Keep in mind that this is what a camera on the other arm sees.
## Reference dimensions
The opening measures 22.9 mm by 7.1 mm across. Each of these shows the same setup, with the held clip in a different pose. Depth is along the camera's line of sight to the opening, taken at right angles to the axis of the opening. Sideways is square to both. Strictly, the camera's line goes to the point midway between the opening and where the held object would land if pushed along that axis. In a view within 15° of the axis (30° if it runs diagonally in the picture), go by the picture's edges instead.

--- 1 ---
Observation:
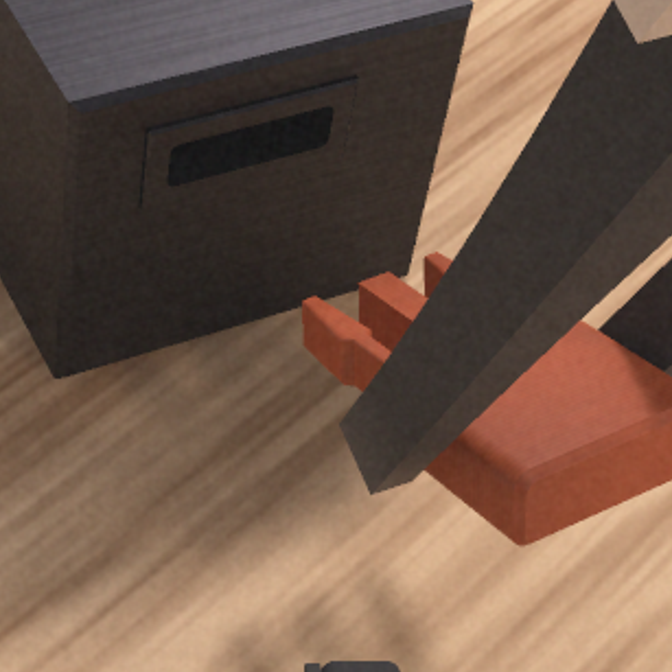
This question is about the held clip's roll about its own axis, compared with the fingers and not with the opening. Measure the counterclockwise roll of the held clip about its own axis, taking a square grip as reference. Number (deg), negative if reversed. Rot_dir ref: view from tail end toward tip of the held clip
1
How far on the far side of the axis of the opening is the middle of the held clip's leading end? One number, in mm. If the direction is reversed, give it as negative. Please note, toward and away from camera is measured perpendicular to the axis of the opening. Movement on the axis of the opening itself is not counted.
10.7
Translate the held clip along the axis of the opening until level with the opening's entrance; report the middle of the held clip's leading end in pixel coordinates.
(289, 183)
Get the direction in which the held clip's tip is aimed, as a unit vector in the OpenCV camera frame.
[-0.48, -0.39, 0.79]

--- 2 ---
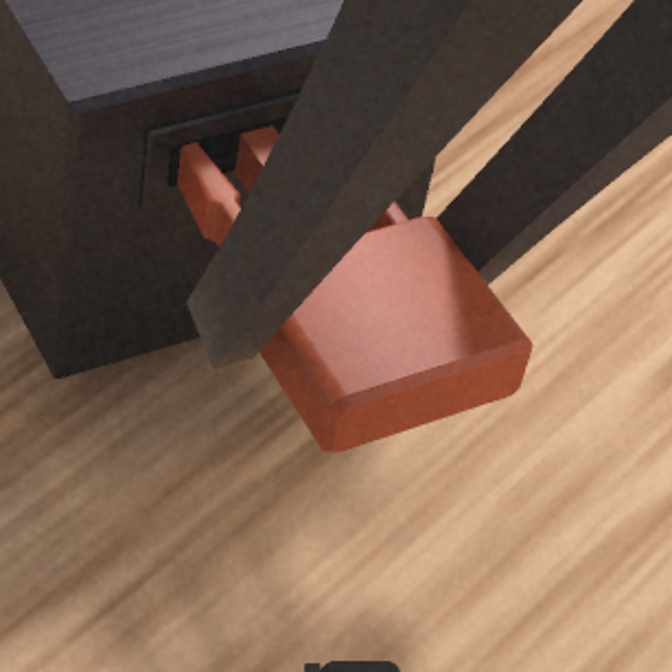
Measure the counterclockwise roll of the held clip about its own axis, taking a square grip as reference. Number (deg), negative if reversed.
0
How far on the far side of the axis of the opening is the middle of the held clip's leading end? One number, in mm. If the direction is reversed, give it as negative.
0.0
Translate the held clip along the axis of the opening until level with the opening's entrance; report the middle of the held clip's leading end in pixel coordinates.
(251, 146)
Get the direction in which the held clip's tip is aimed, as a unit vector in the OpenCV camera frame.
[-0.41, -0.66, 0.62]

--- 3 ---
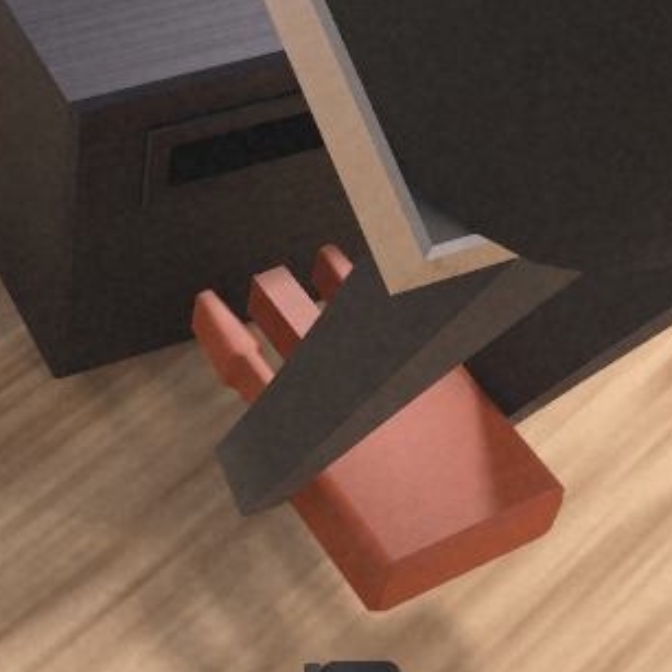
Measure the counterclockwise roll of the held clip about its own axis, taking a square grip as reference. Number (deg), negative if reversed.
0
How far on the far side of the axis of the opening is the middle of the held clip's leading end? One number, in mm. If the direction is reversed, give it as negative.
9.2
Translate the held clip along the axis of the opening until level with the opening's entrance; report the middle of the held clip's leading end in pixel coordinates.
(220, 221)
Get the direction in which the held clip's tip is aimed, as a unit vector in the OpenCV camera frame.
[-0.49, -0.66, 0.56]

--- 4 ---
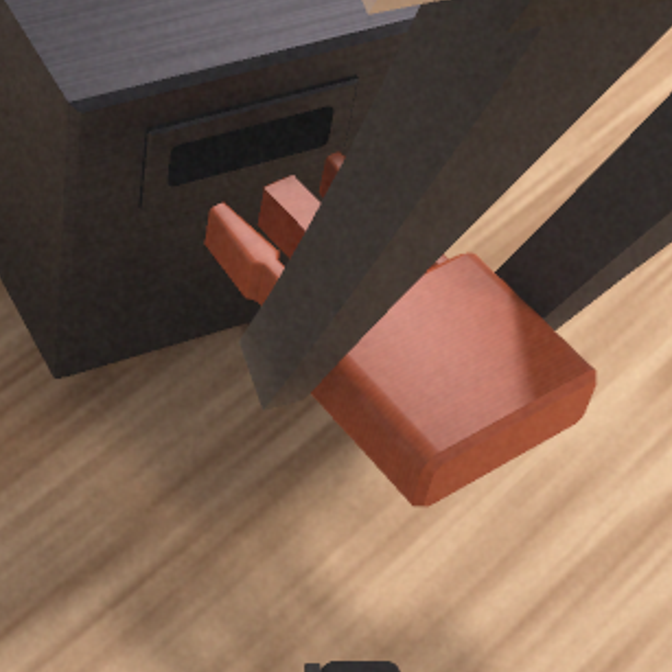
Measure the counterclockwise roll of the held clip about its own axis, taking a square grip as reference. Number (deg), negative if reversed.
0
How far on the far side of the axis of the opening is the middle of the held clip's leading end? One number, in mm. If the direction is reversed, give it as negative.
2.5
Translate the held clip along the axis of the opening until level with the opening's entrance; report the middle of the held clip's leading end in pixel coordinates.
(248, 163)
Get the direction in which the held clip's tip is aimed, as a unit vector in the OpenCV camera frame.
[-0.56, -0.63, 0.54]

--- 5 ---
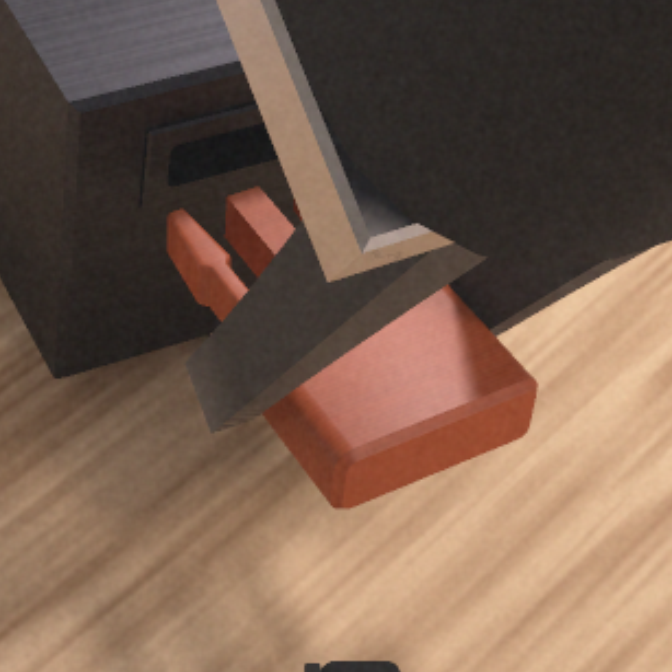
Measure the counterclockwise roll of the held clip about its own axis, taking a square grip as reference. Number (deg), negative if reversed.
0
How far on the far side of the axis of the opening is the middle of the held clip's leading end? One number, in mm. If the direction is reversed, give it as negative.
1.5
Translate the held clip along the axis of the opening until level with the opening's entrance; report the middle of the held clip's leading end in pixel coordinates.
(218, 178)
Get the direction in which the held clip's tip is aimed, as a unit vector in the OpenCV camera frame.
[-0.46, -0.60, 0.66]

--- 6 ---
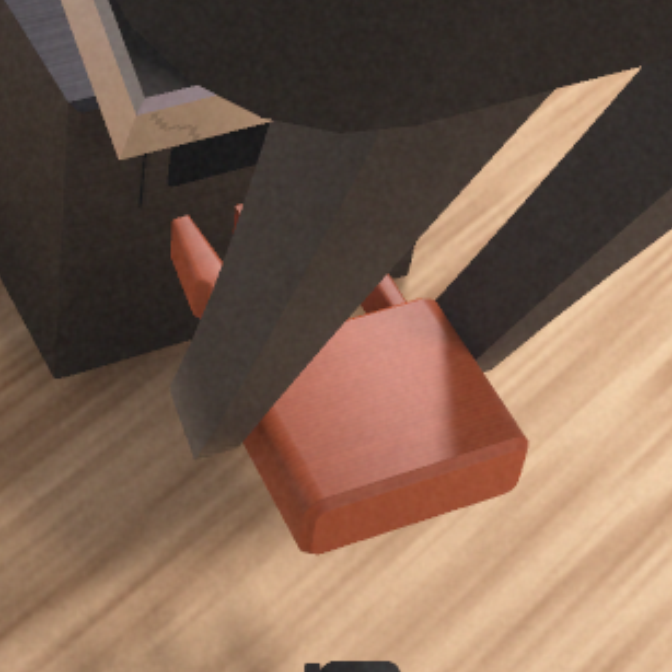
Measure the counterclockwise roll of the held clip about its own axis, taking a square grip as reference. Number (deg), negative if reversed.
0
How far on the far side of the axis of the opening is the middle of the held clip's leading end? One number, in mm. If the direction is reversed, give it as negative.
-3.7
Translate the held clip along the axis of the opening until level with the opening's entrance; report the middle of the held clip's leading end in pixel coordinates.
(206, 154)
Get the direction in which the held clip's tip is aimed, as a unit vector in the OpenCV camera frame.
[-0.36, -0.68, 0.64]
